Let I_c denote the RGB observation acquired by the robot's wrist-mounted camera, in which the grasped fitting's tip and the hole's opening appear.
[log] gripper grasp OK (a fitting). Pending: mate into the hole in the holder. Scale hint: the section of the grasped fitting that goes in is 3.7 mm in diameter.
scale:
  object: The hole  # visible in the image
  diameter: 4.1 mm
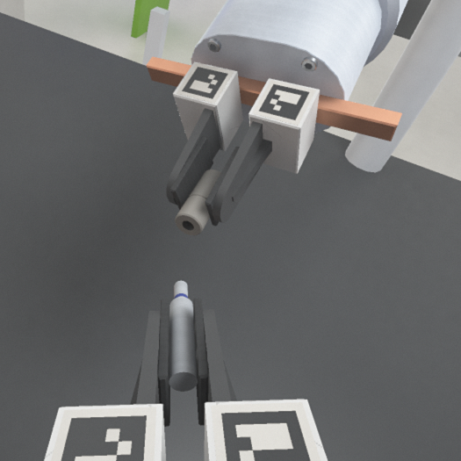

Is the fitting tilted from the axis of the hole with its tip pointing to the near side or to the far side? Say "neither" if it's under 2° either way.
Far side
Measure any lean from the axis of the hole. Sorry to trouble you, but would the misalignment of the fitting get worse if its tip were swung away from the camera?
Yes
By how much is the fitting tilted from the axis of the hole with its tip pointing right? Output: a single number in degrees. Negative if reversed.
-18
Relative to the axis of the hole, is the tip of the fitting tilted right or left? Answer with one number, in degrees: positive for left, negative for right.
18
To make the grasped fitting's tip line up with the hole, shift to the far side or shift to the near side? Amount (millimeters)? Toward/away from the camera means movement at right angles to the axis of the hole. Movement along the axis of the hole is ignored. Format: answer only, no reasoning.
Near side, 1.6 mm
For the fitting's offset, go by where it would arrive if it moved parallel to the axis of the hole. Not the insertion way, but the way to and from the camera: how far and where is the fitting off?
1.6 mm too far from the camera
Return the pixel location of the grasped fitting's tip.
x=180, y=285
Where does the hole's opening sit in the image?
x=187, y=225
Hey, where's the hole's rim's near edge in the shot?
x=189, y=221
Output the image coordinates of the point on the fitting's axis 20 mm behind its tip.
x=182, y=339
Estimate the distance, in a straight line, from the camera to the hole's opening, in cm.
12.2 cm
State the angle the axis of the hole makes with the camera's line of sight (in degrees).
52°
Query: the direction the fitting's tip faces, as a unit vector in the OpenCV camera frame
[-0.03, -0.46, 0.89]
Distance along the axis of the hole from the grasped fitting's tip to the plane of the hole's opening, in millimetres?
18.7 mm
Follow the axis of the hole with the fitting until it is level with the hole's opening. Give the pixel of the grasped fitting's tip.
x=205, y=239
